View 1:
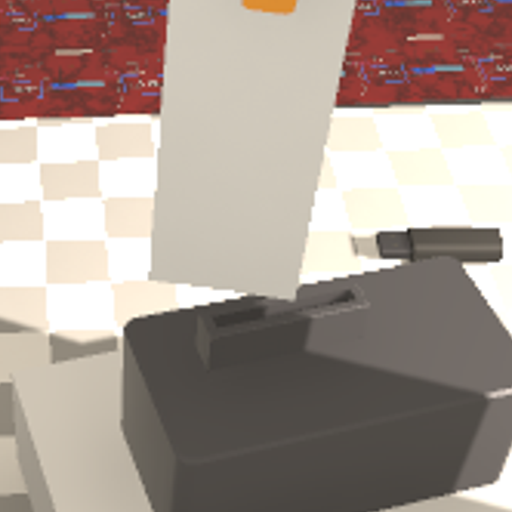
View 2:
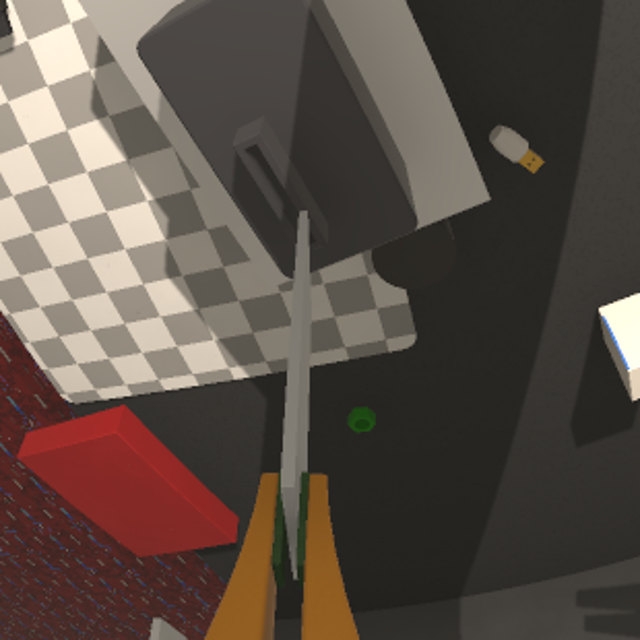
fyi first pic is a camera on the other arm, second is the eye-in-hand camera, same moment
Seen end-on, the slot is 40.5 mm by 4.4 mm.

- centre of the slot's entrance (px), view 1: (284, 308)
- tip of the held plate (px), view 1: (221, 287)
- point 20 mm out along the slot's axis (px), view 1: (293, 253)
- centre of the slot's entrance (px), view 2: (281, 197)
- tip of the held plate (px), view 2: (305, 263)
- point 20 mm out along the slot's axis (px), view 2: (277, 231)
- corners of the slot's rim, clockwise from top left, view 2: (244, 149), (256, 143), (316, 241), (304, 246)
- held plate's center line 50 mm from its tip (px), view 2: (300, 374)
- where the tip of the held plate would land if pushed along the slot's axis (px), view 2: (307, 242)
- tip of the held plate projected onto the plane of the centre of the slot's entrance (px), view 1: (218, 319)

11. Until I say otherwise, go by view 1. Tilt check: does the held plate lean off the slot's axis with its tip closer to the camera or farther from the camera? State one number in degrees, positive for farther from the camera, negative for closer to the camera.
0

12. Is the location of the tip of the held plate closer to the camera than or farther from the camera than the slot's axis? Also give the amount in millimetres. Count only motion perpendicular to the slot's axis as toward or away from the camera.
closer, 8 mm

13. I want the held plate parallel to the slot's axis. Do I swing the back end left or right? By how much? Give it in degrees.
left, 1°

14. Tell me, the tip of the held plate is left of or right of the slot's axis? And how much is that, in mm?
left, 17 mm

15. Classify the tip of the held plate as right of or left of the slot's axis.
left

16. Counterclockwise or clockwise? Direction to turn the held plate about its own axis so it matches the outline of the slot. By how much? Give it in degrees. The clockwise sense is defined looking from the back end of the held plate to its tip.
counterclockwise, 26°

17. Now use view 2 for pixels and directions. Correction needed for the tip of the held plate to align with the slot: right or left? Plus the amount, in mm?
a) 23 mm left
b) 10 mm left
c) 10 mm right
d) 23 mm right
b

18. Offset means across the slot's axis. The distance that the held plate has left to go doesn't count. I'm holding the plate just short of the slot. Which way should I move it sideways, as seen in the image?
Left.
